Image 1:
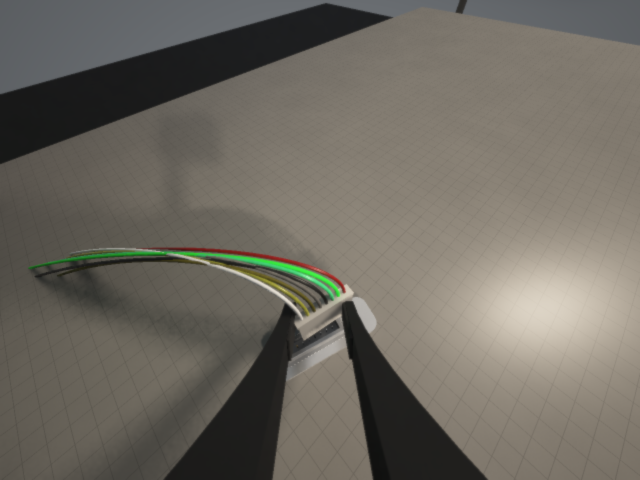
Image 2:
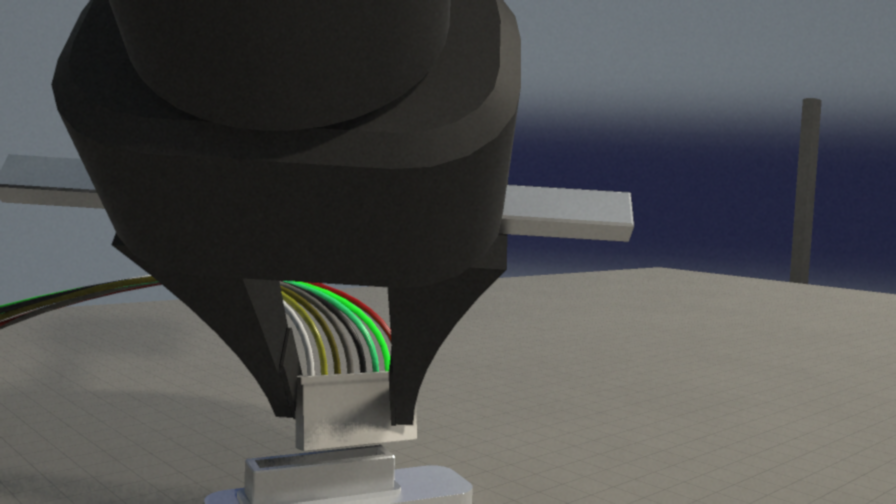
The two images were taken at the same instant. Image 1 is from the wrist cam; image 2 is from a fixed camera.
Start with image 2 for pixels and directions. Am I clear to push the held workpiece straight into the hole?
Not yet. Tilt the held workpiece's top 2.3° to the right and 9.4° nearer to the camera, pivoting on its lower end. Twist it 5.4° clockwise, as seen from its top. Shift the held workpiece 10.5 mm to the left and 8.5 mm nearer to the camera. Then push it straight in.

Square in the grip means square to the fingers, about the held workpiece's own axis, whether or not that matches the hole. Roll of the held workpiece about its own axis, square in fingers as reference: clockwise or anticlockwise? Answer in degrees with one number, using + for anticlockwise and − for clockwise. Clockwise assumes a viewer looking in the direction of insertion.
30.7

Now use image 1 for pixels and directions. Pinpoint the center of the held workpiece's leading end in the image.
(326, 320)

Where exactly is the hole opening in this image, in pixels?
(311, 336)

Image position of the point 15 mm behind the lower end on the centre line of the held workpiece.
(324, 309)

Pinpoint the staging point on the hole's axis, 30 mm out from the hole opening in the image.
(308, 325)

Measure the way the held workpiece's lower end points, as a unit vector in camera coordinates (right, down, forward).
[0.09, 0.67, 0.73]

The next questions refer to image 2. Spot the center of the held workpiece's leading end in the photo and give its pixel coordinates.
(357, 443)

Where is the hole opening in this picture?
(321, 457)

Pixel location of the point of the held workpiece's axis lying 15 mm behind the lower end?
(357, 393)

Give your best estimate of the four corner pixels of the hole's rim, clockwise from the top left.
(254, 460), (377, 447), (385, 454), (259, 468)

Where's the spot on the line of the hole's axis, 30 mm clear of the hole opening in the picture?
(324, 354)

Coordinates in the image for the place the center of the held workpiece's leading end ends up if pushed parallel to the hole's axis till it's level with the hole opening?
(357, 447)

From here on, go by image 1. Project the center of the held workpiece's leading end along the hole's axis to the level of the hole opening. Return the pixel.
(326, 320)

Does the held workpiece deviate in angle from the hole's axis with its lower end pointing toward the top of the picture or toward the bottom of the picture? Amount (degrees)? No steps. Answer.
8.9° down
